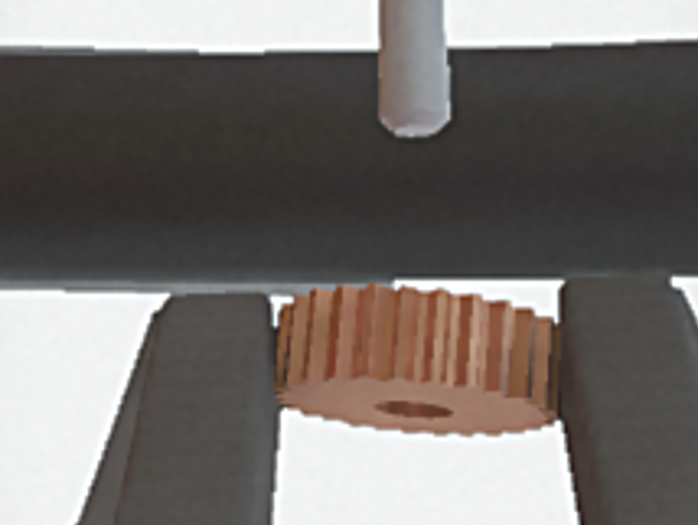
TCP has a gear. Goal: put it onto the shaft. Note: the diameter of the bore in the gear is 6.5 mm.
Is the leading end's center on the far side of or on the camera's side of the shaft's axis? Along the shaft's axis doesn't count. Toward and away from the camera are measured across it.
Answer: Far side

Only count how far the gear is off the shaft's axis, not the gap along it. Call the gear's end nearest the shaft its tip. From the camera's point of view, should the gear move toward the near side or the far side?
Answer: Toward the near side.

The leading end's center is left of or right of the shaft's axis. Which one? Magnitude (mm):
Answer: 0.3 mm left

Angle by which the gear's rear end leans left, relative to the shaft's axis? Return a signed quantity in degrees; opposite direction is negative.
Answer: 6.8

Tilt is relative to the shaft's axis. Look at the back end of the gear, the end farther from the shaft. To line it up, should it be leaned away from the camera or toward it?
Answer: Away

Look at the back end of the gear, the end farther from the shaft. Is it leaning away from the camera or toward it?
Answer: Toward it
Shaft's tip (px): (415, 130)
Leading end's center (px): (420, 323)
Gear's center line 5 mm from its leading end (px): (415, 383)
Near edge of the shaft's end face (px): (415, 125)
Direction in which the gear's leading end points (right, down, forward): [0.10, -0.96, 0.25]
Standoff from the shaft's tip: 15.8 mm
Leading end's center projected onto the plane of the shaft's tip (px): (412, 136)
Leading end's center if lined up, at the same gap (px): (424, 321)
